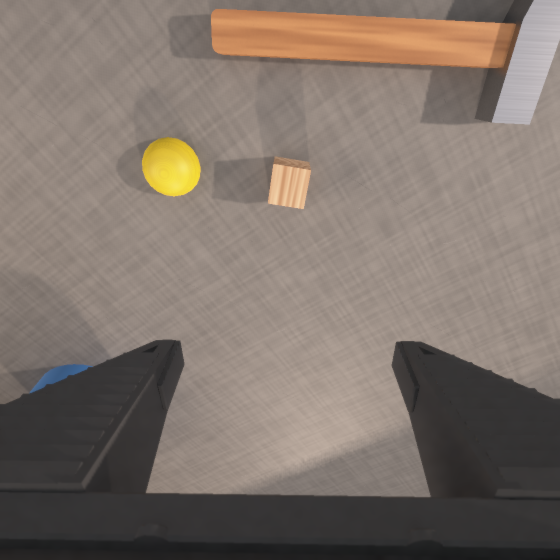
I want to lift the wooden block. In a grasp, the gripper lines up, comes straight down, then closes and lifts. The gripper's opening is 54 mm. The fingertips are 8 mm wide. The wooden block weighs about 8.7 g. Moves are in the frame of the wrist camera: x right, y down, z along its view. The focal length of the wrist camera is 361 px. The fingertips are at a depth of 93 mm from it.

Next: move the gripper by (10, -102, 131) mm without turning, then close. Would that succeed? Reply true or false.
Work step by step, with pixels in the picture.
Open fingertips: (256, 145) and (343, 144)
Their height above the table: 15 mm
Way in: clear.
Between the pads: nothing. They close 5 mm to the side of it.
Answer: false
